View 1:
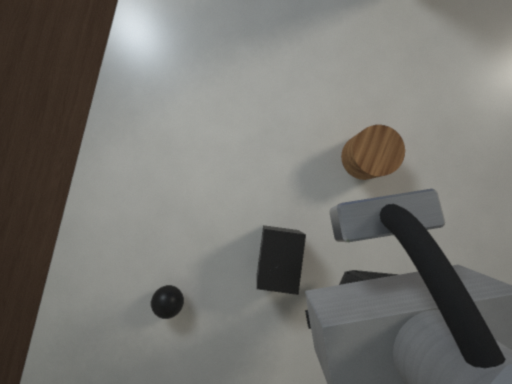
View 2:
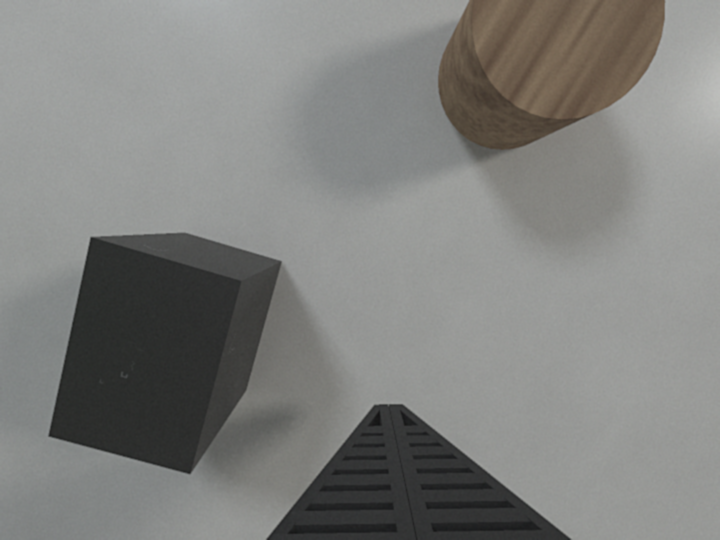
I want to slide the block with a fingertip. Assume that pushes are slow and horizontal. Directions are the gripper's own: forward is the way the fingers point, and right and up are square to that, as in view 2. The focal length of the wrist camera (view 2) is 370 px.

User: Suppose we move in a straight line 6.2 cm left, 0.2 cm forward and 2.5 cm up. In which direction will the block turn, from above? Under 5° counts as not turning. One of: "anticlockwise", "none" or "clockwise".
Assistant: none

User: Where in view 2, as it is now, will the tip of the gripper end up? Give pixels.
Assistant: (203, 342)

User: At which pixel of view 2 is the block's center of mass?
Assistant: (187, 332)

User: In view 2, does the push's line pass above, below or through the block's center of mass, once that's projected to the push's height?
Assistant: Through it
